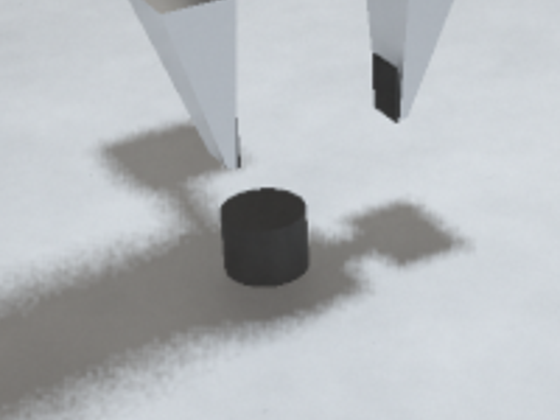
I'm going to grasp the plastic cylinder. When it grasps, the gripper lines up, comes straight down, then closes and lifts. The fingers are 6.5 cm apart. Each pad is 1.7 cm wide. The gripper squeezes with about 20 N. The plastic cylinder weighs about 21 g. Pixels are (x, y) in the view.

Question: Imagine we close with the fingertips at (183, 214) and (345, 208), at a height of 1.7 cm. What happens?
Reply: It's held firmly, and lifts cleanly.
